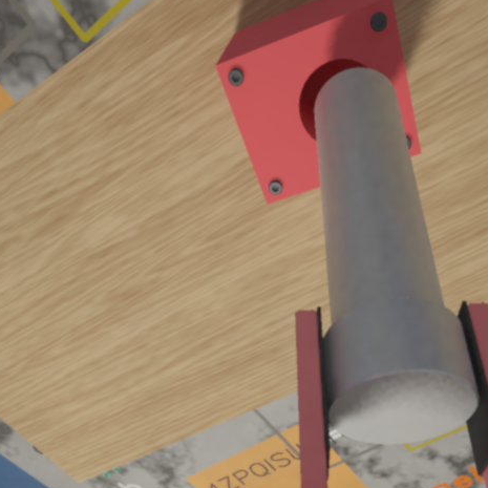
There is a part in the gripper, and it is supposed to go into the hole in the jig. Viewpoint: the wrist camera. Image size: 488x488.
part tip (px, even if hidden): [354, 105]
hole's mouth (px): [340, 105]
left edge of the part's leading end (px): [319, 106]
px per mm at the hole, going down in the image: 3.1
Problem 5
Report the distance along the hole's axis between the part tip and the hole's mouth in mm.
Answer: Can't tell exactly from nearly end-on: roughly 0 to 20 mm. A side view would settle it.
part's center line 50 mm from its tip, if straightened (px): [371, 155]
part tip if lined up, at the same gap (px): [343, 118]
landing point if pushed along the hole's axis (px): [350, 93]
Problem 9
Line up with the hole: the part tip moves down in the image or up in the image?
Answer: down
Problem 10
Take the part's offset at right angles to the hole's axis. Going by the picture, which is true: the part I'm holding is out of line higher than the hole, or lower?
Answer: higher
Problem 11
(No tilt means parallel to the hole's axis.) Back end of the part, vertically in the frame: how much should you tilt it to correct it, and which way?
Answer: 18°, up
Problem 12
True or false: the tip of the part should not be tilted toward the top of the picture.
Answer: True
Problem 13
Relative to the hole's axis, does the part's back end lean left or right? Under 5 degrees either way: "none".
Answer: none
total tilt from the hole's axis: 18 degrees
